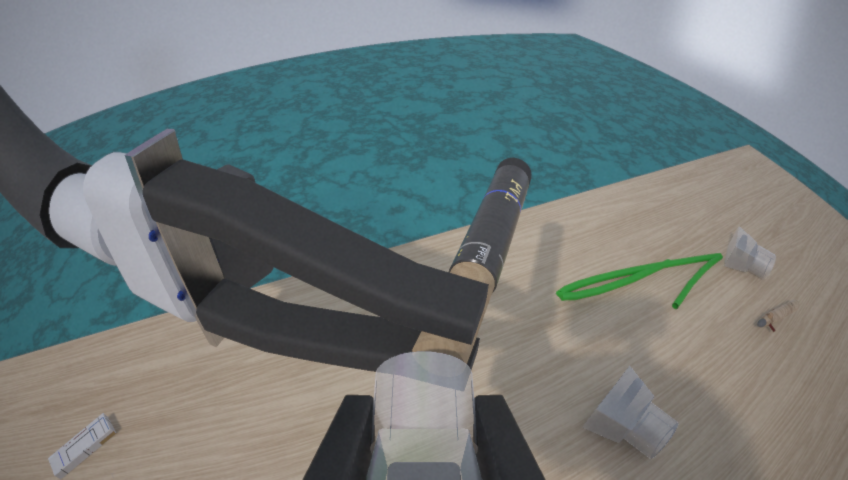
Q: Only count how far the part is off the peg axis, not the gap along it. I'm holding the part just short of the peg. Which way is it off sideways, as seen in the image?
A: Left.
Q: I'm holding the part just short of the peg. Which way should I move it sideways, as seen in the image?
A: Right.
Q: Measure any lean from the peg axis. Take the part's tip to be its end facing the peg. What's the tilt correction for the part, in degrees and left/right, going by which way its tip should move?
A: 20° right
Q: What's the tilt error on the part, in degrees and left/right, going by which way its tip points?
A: 20° left
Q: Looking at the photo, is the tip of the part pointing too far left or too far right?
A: It's pointing too far left.
